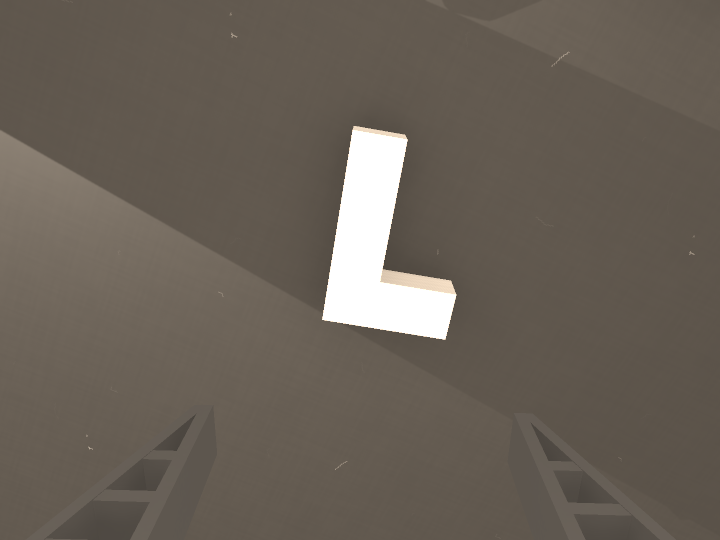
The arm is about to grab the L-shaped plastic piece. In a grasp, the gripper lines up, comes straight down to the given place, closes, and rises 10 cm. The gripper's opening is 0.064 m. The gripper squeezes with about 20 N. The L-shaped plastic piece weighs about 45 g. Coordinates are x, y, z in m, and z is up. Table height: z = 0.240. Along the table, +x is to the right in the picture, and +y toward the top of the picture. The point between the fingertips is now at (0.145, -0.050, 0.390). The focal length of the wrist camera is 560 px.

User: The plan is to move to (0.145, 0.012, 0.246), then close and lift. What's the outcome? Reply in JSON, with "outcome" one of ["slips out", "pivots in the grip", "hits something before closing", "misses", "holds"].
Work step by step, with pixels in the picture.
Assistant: Open fingertips: (291, 99) and (442, 102)
Their height above the table: 0.006 m
Way in: clear.
Between the pads: nothing. They close 0.005 m to the side of it.
Answer: {"outcome": "misses"}

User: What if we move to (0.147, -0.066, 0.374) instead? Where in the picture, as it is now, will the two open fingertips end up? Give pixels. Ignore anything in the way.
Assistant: (243, 443) and (494, 450)

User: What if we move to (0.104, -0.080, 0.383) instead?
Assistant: (68, 510) and (324, 517)

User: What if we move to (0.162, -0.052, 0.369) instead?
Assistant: (301, 385) and (554, 391)

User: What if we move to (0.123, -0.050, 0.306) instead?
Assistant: (215, 287) and (393, 291)

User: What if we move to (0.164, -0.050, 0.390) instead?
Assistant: (298, 430) and (595, 438)

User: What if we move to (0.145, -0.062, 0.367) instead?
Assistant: (242, 414) and (485, 421)
